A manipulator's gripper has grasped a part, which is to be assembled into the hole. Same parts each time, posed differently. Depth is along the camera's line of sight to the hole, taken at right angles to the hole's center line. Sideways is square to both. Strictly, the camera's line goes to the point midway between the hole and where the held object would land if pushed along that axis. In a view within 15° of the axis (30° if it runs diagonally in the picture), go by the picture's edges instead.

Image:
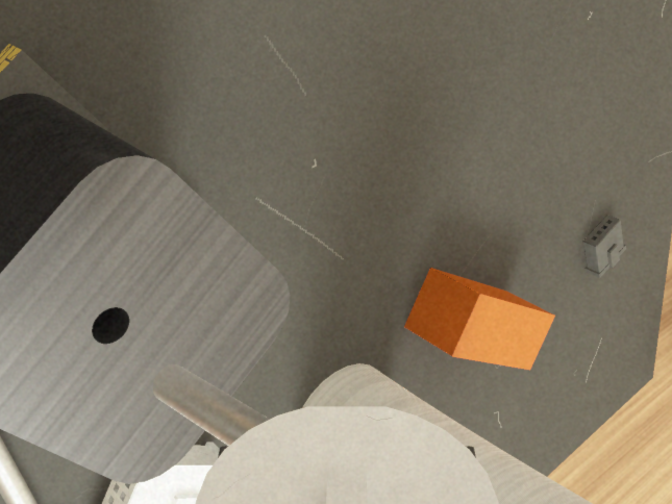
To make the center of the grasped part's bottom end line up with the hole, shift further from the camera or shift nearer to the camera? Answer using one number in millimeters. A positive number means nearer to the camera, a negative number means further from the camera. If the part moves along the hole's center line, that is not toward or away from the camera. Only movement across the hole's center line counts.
-0.2

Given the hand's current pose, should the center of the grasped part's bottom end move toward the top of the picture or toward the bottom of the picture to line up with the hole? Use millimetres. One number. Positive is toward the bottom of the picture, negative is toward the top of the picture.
-0.2

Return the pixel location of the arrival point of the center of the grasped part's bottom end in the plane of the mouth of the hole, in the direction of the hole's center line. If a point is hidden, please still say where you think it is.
(109, 326)

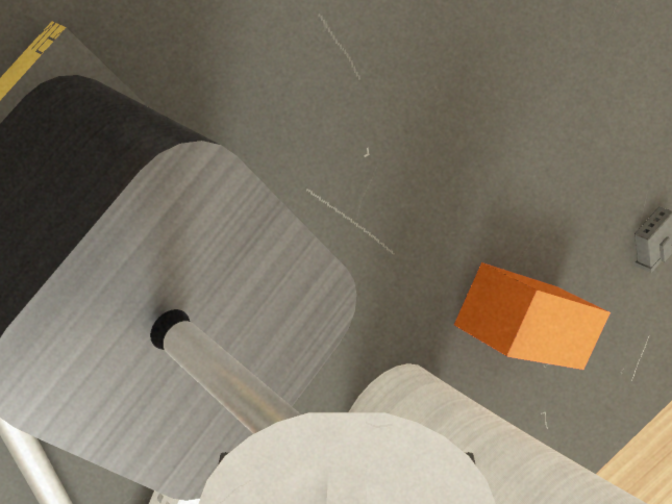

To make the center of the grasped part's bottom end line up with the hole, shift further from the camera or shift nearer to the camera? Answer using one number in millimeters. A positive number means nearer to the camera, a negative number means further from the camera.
0.0

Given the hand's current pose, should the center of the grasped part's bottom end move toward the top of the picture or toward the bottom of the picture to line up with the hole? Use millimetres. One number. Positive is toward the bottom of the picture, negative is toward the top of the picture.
0.0

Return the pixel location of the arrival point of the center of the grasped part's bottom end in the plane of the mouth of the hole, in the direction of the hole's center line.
(170, 329)

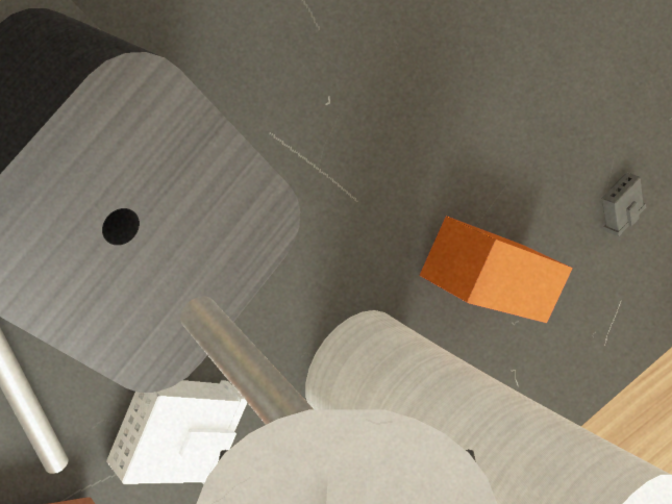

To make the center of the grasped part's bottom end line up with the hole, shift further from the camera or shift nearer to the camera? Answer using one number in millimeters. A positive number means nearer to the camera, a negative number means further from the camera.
2.8

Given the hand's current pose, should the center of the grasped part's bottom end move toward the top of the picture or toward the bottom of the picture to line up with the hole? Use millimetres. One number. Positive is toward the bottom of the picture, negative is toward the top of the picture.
-2.2

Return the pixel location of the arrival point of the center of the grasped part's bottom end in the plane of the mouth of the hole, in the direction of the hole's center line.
(123, 249)

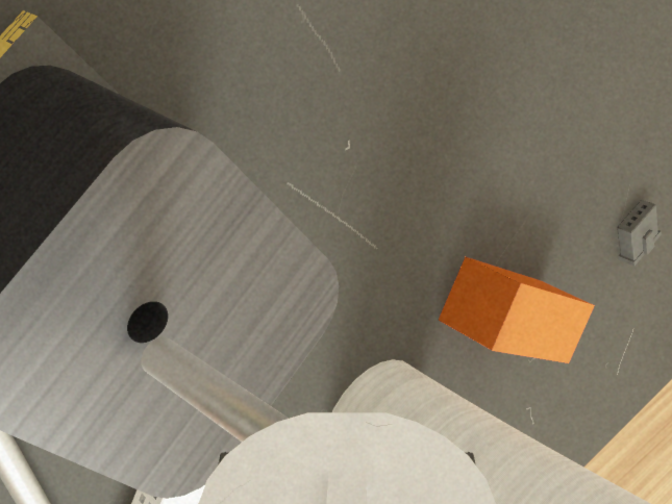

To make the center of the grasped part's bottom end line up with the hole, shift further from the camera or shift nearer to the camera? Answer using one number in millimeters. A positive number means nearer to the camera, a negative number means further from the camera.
2.2

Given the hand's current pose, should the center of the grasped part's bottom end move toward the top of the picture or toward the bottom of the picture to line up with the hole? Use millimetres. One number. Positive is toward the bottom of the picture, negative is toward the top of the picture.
-2.2

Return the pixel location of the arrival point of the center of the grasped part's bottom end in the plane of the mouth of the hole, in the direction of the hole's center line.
(145, 344)
